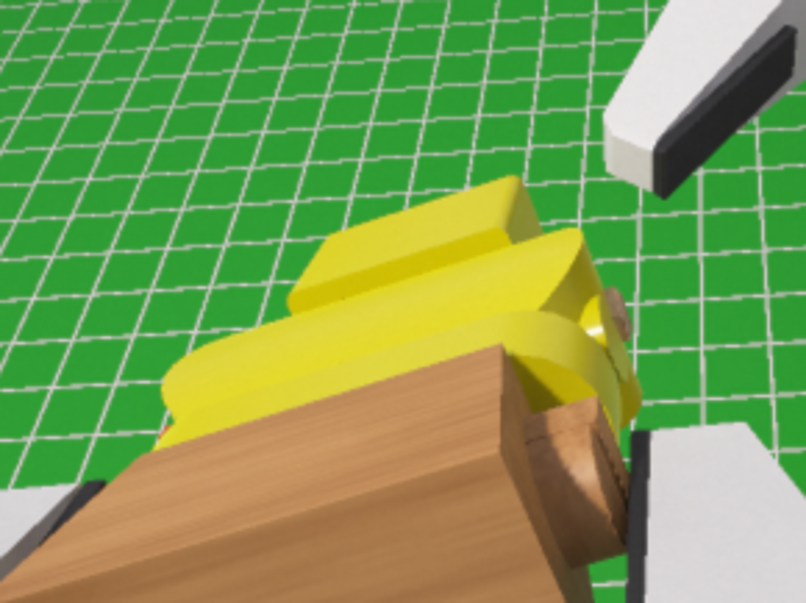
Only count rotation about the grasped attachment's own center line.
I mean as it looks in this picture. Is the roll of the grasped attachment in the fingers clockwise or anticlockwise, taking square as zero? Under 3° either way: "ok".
Anticlockwise
